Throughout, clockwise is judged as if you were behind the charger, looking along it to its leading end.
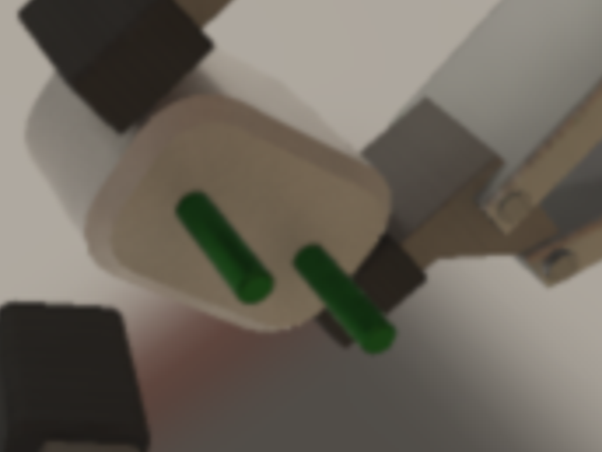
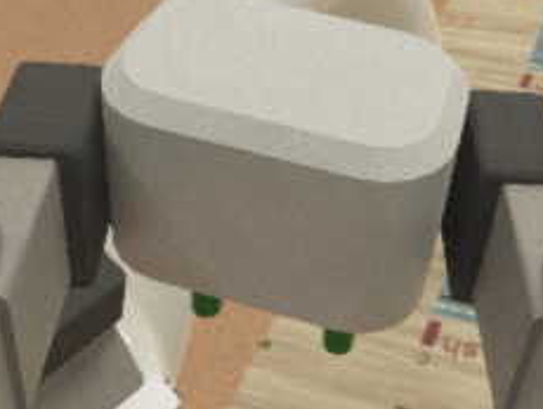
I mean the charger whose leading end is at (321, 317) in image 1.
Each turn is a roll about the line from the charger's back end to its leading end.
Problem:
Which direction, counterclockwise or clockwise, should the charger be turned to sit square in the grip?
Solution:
counterclockwise
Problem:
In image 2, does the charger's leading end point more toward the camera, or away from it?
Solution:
away
